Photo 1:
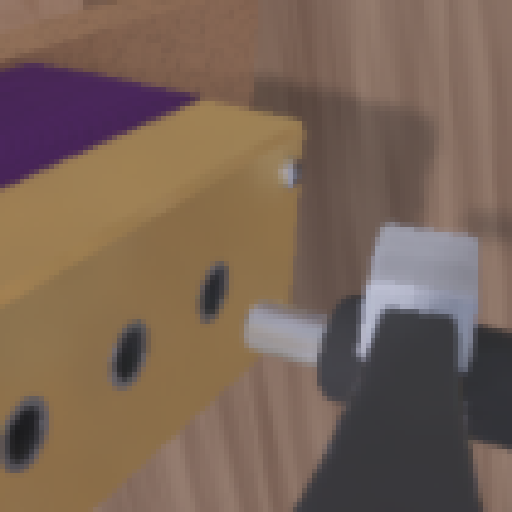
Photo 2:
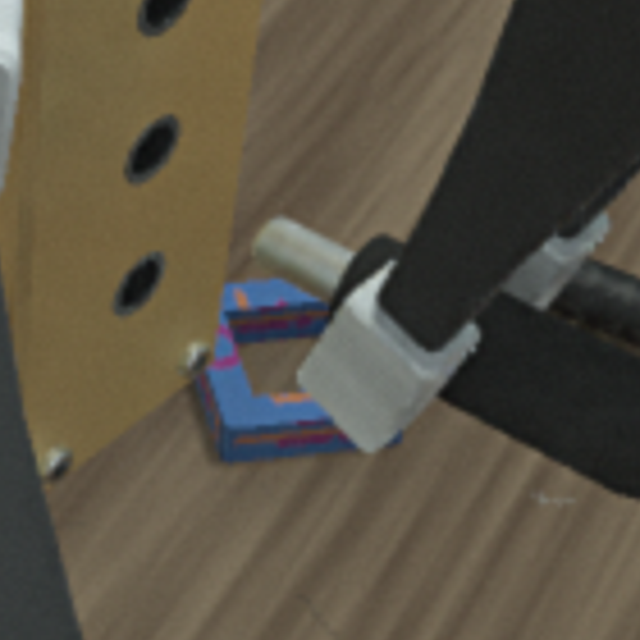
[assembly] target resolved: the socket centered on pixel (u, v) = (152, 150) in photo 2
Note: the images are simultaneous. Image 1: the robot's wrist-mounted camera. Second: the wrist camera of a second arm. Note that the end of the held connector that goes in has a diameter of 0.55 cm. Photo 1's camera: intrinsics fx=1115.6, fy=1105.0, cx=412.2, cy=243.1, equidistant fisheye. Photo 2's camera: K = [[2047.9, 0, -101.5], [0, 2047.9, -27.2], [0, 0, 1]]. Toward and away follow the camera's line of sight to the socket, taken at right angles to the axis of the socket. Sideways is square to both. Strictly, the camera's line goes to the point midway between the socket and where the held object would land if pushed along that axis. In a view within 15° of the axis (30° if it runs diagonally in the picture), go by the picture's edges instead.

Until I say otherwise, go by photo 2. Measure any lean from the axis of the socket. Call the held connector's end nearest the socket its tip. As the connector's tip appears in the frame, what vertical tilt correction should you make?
Tip tilted up
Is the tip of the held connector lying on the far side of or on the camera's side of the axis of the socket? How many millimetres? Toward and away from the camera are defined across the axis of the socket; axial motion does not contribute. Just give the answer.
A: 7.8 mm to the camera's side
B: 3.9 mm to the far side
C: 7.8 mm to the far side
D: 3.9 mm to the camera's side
C
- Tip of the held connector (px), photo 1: x=253, y=323
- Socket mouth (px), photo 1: x=129, y=355
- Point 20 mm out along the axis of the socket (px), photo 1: x=298, y=408
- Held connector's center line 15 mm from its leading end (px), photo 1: x=379, y=356
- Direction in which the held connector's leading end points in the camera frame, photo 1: [-0.90, -0.20, 0.39]
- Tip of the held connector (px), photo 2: x=264, y=239
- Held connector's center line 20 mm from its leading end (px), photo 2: x=447, y=332
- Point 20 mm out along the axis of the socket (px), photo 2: x=315, y=262
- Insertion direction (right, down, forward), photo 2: [-0.66, -0.46, 0.59]
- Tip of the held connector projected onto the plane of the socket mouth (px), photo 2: x=177, y=178
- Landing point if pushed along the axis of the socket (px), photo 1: x=162, y=296
